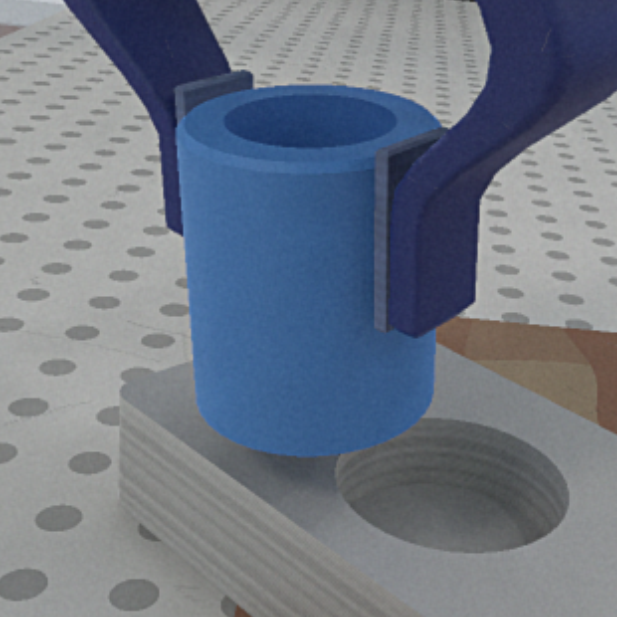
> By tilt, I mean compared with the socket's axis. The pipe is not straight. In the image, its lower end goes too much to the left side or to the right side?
right
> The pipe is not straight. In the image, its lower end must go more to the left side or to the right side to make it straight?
left
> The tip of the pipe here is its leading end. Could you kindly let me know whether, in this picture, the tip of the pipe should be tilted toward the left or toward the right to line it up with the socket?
The tip should be tilted toward the left.
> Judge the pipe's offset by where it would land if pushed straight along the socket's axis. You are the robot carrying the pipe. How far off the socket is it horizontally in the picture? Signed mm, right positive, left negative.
-24 mm
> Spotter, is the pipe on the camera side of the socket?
No
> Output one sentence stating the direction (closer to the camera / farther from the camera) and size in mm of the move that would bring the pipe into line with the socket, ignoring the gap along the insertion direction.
Move it 4 mm closer to the camera.
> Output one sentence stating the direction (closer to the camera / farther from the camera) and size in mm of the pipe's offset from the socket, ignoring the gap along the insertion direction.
The pipe is 4 mm farther from the camera.
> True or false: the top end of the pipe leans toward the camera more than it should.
True
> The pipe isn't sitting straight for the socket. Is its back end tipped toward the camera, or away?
Toward
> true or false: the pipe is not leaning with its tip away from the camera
false
